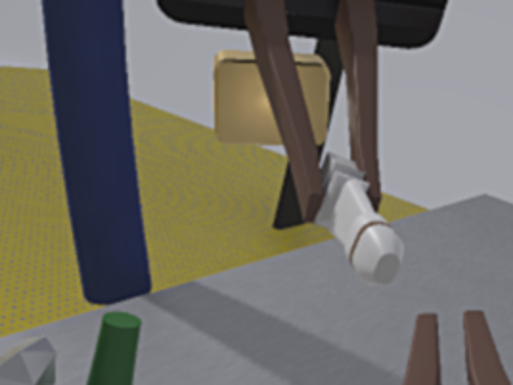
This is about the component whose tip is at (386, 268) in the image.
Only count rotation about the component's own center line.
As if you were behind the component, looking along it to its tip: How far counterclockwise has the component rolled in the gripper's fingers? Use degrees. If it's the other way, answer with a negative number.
+17
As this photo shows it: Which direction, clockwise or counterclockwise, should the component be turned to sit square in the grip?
counterclockwise
